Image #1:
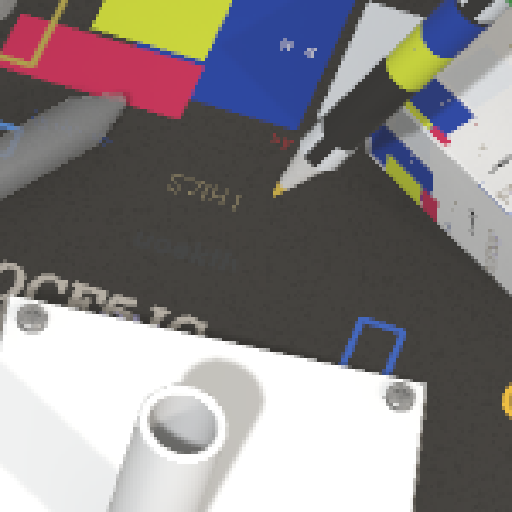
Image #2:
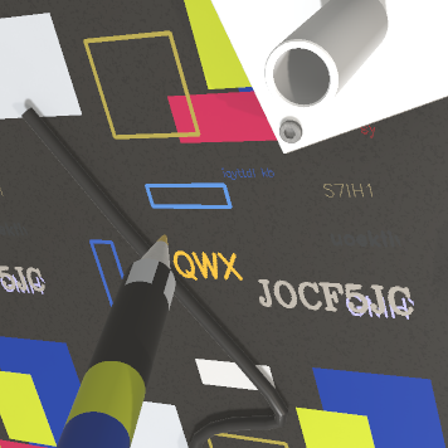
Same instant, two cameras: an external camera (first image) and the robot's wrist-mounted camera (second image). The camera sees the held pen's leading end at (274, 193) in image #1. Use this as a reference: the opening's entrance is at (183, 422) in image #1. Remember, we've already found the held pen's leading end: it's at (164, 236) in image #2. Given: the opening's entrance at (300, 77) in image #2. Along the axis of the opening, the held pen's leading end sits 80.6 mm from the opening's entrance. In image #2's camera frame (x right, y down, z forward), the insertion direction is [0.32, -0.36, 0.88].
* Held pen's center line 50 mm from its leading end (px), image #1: (418, 58)
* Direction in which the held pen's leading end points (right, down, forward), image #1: [-0.48, 0.33, 0.81]
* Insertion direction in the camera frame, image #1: [-0.23, 0.47, 0.85]
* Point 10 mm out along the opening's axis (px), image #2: (286, 91)
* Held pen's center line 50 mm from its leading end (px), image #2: (108, 405)
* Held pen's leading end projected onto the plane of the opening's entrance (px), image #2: (310, 83)
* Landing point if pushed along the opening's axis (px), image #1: (190, 433)
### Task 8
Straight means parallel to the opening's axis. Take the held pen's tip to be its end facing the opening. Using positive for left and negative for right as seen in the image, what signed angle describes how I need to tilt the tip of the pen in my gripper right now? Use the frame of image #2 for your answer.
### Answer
-17°
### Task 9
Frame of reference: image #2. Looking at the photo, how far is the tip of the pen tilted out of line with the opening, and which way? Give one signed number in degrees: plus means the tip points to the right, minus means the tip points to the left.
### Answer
-17°
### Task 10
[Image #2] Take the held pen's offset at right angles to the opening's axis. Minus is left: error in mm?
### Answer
2.4 mm
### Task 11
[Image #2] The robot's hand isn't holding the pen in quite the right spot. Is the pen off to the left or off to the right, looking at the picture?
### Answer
It's off to the right.
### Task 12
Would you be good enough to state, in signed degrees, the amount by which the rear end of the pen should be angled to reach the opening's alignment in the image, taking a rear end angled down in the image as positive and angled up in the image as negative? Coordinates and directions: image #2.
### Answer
+3°
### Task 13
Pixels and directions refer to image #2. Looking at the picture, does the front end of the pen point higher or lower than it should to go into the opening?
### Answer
lower
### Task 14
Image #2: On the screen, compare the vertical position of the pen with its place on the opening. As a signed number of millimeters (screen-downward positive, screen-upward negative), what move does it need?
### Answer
-1.3 mm
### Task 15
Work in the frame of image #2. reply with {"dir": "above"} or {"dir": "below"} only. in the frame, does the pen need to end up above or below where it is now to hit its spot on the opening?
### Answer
{"dir": "above"}
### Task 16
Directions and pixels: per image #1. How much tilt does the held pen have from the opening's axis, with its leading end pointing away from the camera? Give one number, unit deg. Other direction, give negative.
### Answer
2
